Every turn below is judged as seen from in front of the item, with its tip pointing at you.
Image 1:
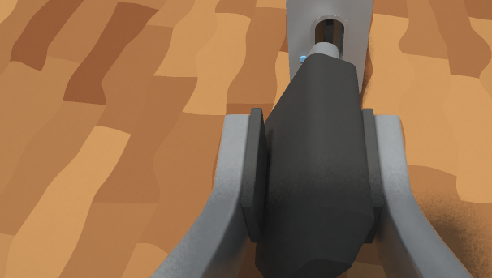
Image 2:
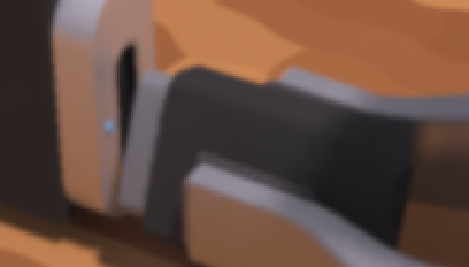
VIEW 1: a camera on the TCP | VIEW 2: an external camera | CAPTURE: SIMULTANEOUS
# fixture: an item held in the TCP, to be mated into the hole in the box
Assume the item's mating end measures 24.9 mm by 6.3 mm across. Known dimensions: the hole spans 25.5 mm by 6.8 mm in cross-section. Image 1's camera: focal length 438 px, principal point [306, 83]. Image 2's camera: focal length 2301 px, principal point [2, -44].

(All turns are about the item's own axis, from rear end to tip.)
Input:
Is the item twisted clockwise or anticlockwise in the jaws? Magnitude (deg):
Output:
anticlockwise, 25 degrees
